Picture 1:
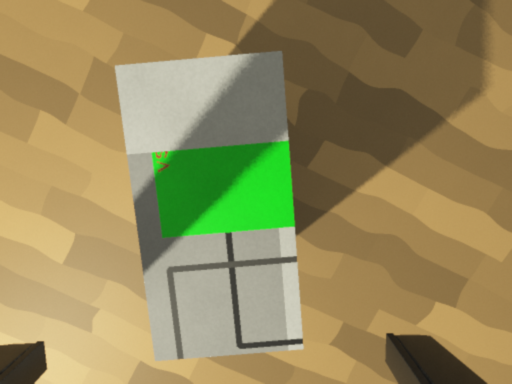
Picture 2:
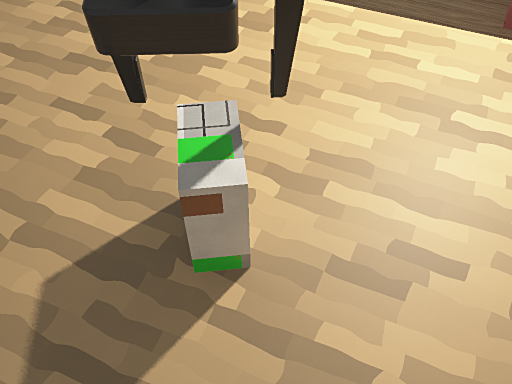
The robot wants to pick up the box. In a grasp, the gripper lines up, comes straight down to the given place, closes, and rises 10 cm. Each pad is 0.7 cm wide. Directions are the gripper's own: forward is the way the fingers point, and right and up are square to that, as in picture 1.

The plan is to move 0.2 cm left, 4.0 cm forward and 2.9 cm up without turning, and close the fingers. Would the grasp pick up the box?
Yes.

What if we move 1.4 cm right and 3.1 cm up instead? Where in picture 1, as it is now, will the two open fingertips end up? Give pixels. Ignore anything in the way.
(97, 221) and (454, 213)

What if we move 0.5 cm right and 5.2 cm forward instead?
(139, 271) and (347, 267)

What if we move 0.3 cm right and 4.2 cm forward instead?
(125, 282) and (350, 277)

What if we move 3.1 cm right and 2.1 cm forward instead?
(194, 309) and (464, 303)
